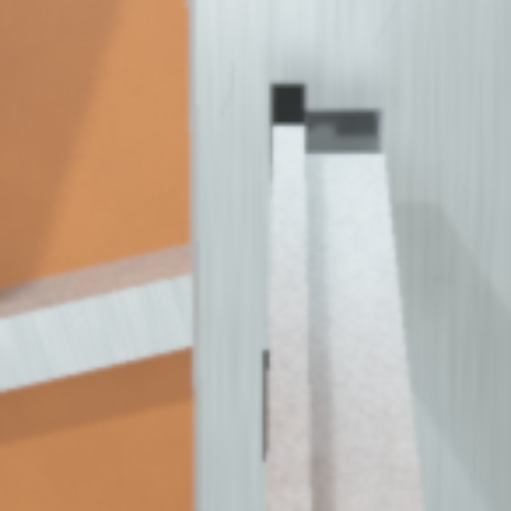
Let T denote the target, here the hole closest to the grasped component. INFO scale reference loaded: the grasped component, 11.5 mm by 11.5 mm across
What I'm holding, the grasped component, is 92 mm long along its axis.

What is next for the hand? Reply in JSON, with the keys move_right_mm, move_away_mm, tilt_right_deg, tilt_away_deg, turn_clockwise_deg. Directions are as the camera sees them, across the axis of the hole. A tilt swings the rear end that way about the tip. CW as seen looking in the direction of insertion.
{"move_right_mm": 0.0, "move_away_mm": 0.2, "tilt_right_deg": 0, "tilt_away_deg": 0, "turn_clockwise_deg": 0}
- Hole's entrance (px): (326, 135)
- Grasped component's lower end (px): (328, 176)
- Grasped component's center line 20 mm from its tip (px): (335, 316)
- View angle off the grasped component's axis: 34°
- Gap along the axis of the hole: 7 mm
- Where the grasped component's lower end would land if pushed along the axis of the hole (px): (326, 133)
